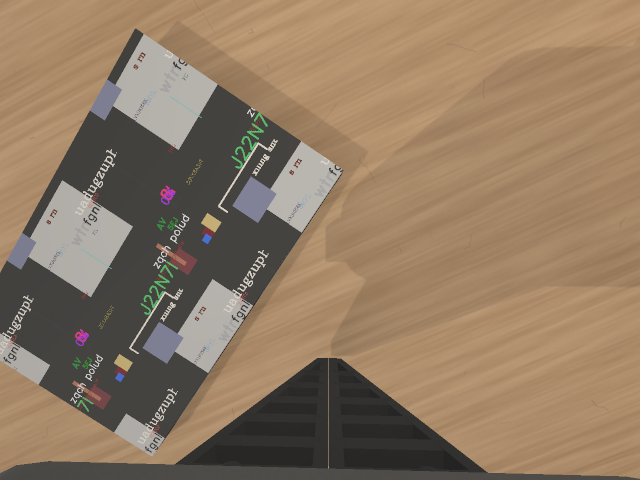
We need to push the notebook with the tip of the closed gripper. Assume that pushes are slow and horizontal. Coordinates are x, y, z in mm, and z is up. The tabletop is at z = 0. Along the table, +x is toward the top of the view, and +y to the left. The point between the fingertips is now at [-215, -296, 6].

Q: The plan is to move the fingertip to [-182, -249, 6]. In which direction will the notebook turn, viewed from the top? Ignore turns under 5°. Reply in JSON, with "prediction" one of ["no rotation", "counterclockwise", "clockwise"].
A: {"prediction": "no rotation"}

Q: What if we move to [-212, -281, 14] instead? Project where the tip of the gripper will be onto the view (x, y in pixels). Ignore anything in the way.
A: [290, 367]
